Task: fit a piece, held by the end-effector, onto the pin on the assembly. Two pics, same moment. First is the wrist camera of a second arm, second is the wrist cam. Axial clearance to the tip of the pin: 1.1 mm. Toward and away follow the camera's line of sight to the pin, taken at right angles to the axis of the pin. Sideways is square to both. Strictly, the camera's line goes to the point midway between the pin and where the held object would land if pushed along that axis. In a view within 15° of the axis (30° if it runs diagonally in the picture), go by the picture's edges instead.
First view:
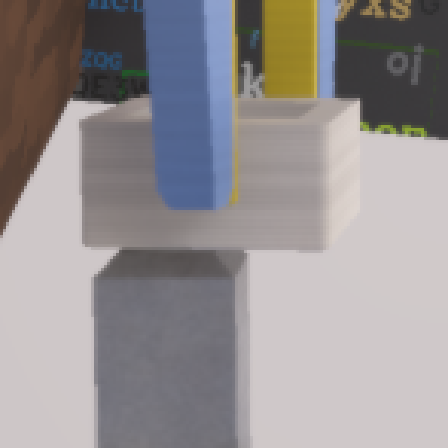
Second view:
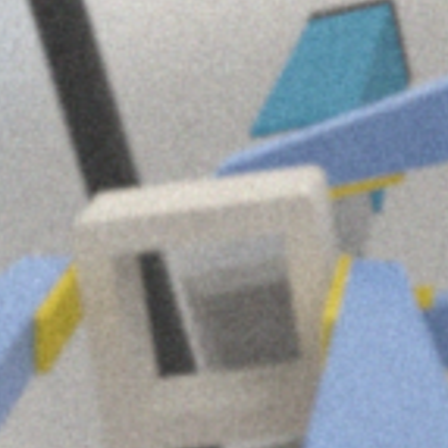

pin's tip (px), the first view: [172, 245]
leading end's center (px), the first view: [227, 229]
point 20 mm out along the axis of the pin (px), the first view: [168, 12]
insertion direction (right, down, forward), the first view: [0.00, 0.99, 0.13]
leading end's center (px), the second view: [225, 291]
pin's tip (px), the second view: [258, 331]
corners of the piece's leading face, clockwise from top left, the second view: [92, 194], [323, 164], [356, 386], [128, 416]
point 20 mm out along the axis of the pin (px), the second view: [230, 407]
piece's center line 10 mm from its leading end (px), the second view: [210, 325]
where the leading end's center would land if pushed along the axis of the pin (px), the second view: [227, 287]
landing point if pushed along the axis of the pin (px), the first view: [228, 241]
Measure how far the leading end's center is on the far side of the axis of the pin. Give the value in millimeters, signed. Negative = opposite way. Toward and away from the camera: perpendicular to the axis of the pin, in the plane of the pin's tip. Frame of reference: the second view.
-2.8
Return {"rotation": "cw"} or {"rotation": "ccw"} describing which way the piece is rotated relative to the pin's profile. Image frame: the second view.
{"rotation": "cw"}
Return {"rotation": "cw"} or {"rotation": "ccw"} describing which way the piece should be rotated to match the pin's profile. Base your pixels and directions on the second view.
{"rotation": "ccw"}
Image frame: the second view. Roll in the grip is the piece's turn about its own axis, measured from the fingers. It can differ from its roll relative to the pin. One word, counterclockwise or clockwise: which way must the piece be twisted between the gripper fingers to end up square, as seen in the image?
clockwise
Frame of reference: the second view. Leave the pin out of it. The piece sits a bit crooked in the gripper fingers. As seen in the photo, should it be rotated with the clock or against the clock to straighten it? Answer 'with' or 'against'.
with
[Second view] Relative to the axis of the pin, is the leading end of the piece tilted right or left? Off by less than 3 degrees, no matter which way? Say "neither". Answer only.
neither
